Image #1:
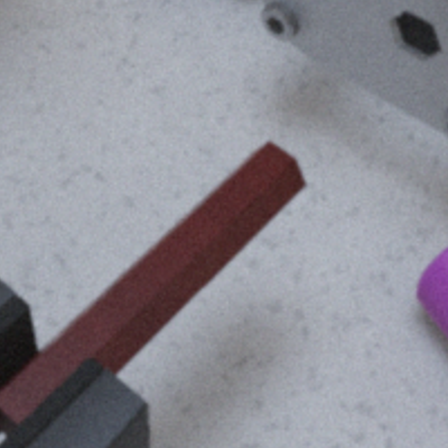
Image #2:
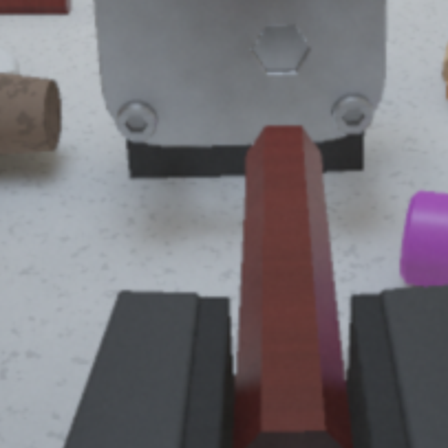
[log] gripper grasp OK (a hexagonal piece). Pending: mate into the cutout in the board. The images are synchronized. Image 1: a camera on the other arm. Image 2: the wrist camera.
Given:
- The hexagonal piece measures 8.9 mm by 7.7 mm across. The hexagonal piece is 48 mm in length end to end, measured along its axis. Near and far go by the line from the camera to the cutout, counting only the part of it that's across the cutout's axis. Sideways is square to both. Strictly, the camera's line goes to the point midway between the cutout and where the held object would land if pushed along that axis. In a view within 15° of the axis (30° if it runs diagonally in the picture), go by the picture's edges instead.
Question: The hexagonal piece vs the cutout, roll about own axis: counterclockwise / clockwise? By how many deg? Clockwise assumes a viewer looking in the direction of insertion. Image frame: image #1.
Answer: 0 deg

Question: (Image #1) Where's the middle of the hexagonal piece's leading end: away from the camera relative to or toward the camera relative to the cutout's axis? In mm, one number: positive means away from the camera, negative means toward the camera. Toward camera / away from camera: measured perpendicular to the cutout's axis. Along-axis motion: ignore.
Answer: 1.2

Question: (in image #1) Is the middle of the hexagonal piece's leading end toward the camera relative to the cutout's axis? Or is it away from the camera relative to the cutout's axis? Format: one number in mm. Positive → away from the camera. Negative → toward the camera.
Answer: 1.2

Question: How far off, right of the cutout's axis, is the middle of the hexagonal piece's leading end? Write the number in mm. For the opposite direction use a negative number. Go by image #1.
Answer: -1.3

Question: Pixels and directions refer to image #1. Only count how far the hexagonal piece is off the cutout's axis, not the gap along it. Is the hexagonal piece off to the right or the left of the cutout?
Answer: It's off to the left.

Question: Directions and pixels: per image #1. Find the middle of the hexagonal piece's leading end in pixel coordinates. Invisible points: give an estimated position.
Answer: [280, 166]

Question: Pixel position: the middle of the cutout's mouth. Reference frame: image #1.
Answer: [414, 36]

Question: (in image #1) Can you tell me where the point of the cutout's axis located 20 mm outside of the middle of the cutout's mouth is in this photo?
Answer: [340, 117]

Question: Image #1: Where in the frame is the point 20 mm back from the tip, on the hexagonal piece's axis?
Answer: [179, 264]

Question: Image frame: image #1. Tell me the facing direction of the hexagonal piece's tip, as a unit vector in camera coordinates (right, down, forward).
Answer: [0.62, -0.56, 0.56]

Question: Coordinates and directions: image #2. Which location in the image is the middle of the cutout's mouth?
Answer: [281, 49]

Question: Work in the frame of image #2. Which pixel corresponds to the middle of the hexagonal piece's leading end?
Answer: [283, 153]

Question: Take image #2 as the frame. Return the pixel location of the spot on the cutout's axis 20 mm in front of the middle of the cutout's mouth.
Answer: [290, 105]

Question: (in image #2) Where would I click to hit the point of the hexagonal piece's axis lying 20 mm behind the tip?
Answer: [286, 249]

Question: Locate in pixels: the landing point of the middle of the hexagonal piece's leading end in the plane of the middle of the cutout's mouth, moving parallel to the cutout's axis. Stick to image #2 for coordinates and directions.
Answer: [270, 54]

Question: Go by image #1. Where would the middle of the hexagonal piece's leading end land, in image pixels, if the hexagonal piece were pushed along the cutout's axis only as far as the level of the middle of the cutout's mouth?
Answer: [404, 35]
